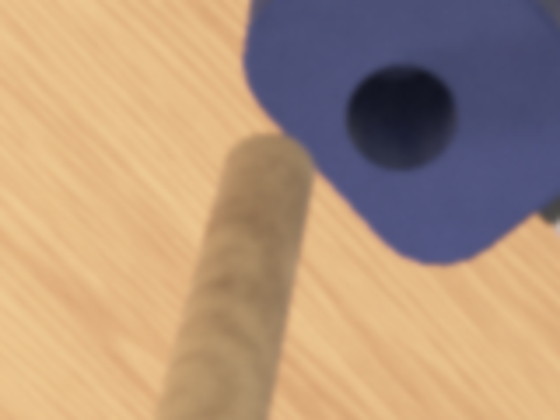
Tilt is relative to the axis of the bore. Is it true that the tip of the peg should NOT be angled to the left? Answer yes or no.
no

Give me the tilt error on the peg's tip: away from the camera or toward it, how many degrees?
Toward the camera, 8°

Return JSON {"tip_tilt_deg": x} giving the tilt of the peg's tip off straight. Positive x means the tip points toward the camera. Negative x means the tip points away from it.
{"tip_tilt_deg": 8}

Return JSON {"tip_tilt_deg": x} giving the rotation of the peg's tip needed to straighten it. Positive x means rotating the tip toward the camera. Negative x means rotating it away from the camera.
{"tip_tilt_deg": -8}

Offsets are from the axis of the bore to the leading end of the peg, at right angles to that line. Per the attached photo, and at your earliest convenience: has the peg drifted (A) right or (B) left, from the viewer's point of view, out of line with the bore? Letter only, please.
B

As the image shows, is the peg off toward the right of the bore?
No

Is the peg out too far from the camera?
Yes
